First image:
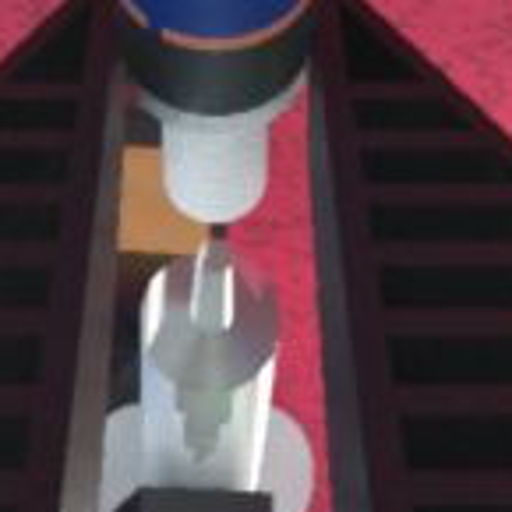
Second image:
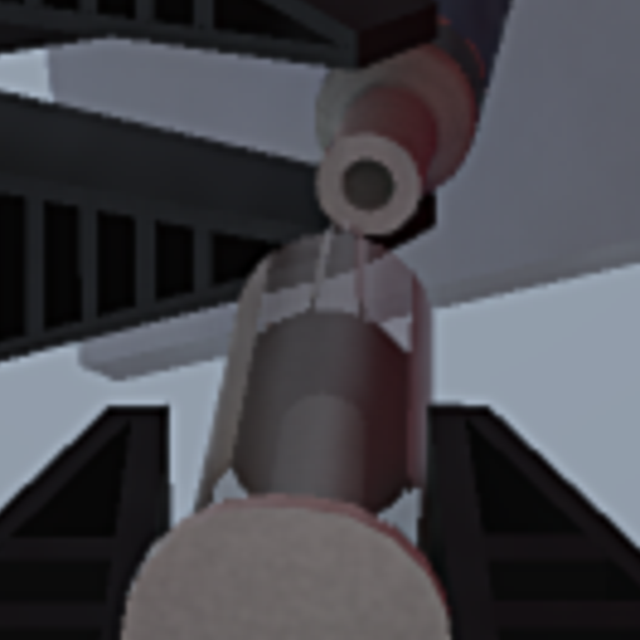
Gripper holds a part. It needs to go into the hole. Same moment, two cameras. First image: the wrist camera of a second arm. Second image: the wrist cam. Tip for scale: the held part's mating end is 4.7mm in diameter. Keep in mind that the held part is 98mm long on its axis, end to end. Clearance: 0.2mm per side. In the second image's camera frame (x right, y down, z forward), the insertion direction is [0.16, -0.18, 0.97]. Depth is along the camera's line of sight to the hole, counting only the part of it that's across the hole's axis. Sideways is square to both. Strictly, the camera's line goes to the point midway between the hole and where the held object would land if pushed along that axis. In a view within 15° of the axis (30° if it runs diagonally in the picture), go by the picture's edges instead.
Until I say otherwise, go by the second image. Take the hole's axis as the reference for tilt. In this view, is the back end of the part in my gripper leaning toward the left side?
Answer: No
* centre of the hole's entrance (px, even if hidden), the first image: (215, 174)
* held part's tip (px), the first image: (215, 256)
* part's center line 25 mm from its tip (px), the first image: (209, 335)
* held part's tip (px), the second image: (343, 243)
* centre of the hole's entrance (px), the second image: (367, 185)
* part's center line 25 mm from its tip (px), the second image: (331, 355)
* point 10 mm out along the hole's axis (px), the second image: (354, 217)
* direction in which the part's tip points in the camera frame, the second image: [0.06, -0.21, 0.98]
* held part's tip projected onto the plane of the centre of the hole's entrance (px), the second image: (367, 185)
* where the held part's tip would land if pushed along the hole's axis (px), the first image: (215, 174)
